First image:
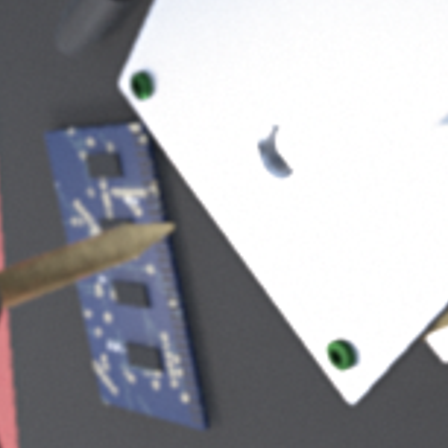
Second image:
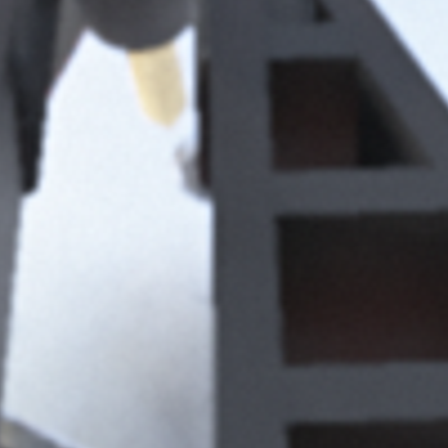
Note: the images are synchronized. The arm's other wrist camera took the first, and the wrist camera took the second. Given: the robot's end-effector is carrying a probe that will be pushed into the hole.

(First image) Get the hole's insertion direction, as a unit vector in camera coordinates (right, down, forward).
[0.86, -0.25, 0.44]

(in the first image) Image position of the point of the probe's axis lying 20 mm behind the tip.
[46, 272]

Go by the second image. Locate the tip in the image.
[169, 128]

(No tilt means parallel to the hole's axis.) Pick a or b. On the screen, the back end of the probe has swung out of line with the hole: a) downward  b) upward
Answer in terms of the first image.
a

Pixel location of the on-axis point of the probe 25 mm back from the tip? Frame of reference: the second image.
[145, 21]

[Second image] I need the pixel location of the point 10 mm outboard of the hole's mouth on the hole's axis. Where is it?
[210, 130]

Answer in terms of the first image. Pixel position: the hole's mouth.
[276, 151]

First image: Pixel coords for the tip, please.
[172, 225]

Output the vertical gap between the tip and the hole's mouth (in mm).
21.7 mm

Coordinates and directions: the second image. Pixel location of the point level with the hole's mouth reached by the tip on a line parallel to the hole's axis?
[177, 204]

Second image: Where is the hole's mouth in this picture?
[212, 164]

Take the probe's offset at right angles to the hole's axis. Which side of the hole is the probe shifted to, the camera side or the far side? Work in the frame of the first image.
The camera side, 1.4 mm.

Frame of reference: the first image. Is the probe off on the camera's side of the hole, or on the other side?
the camera's side

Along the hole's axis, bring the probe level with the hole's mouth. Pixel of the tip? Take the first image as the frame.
[294, 186]
